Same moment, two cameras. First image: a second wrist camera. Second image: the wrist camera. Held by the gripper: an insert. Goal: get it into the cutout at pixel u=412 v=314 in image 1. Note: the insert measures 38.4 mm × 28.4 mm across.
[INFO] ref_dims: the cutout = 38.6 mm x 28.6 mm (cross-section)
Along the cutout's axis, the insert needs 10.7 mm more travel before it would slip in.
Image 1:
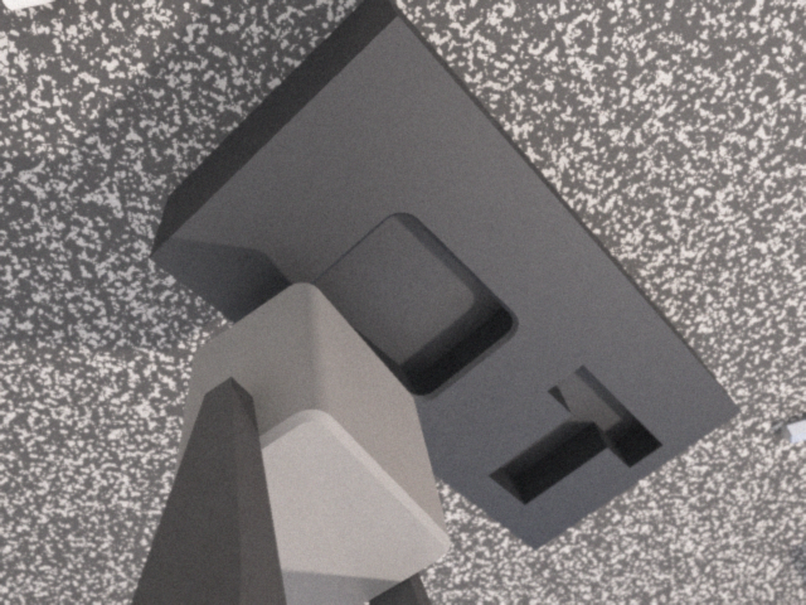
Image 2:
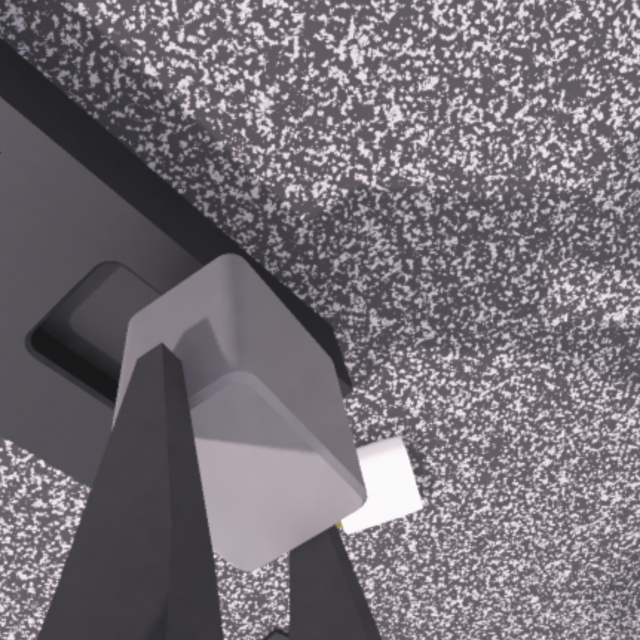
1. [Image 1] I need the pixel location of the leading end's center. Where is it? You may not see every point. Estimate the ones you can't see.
(307, 380)
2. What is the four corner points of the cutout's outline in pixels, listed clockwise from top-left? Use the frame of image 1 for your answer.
(295, 302), (401, 209), (521, 326), (421, 404)
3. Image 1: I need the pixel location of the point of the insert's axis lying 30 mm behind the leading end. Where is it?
(314, 486)
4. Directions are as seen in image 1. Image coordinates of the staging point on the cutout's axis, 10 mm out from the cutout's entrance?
(419, 342)
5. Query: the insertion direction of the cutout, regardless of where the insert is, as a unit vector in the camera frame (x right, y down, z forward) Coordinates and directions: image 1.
[-0.13, -0.52, 0.84]
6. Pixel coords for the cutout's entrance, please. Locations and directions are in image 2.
(135, 352)
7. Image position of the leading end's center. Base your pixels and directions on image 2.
(234, 344)
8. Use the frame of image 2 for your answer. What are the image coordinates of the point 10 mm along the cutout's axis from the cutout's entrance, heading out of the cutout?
(132, 379)
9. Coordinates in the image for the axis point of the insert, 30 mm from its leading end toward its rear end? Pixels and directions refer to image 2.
(241, 443)
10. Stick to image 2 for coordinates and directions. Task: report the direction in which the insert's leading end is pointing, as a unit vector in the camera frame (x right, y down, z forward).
[-0.14, -0.49, 0.86]
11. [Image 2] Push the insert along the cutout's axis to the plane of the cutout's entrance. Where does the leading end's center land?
(232, 318)
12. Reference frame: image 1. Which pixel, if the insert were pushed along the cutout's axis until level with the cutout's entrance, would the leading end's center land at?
(306, 349)
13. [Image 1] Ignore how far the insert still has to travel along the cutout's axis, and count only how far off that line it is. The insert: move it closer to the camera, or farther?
Closer
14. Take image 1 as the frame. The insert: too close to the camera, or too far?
Too far
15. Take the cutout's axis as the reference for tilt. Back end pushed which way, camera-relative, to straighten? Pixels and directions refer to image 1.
Away from the camera.
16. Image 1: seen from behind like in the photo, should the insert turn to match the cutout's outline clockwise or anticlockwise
anticlockwise
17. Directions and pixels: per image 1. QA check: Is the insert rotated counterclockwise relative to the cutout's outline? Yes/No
No
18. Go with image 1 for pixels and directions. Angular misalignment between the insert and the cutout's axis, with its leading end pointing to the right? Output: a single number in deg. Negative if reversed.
-1
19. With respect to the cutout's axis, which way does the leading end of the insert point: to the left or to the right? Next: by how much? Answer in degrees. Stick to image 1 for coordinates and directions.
Left, 1 degree
